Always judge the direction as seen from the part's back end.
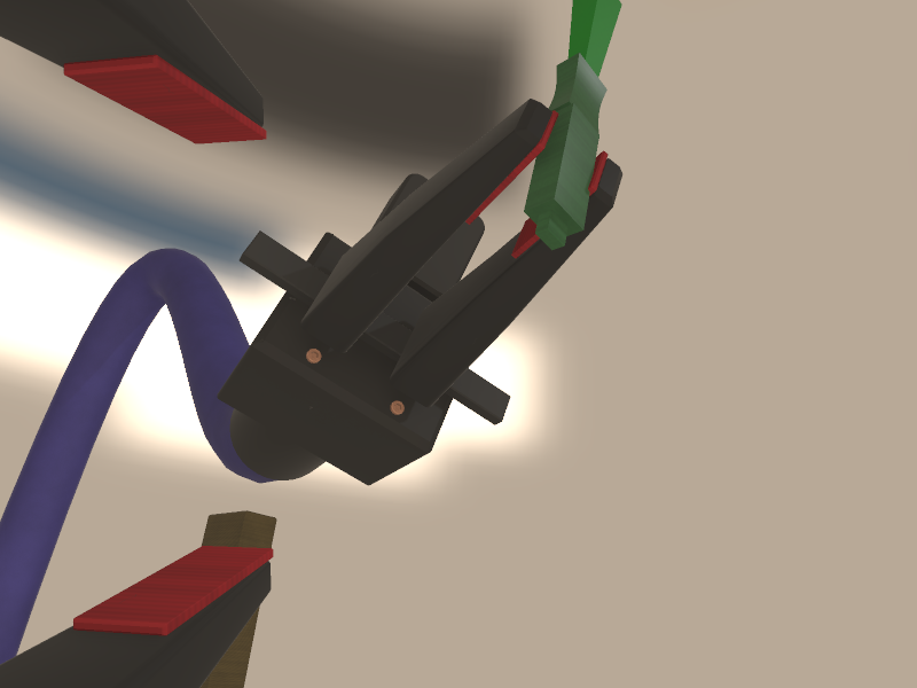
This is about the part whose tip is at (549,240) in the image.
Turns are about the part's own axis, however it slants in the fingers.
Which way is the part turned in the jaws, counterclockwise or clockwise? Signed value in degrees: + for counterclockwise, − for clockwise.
+18
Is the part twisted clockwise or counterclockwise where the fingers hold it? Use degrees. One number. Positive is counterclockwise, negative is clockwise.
+18
